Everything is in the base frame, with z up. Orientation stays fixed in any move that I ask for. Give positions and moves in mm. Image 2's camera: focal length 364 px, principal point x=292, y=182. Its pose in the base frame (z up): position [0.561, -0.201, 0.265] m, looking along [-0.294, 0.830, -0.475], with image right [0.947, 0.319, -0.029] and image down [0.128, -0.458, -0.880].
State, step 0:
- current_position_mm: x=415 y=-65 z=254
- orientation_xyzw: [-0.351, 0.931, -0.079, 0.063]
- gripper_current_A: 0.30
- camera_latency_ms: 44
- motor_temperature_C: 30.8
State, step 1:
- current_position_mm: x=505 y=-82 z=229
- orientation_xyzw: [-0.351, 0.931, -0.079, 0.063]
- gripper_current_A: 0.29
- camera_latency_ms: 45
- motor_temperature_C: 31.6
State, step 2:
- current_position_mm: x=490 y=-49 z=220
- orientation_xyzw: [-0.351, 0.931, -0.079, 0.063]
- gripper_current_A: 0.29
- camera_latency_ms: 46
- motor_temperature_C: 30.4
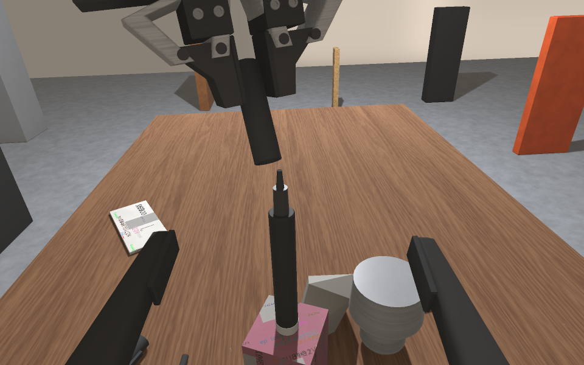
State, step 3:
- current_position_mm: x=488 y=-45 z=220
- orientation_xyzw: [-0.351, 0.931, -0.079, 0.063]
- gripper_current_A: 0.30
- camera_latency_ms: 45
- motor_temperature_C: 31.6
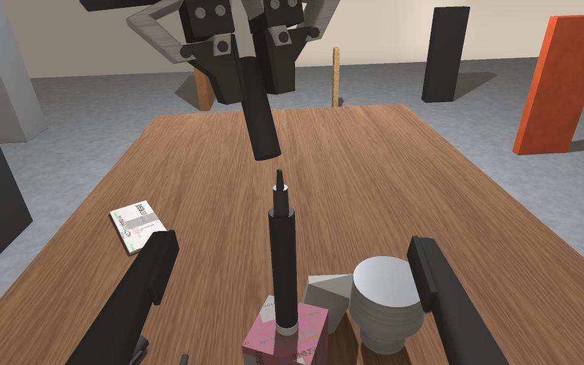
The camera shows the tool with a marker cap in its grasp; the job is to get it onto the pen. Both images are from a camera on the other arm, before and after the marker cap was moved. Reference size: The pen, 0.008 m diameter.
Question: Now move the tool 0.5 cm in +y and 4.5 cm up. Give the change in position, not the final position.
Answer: x=0 y=5 z=45
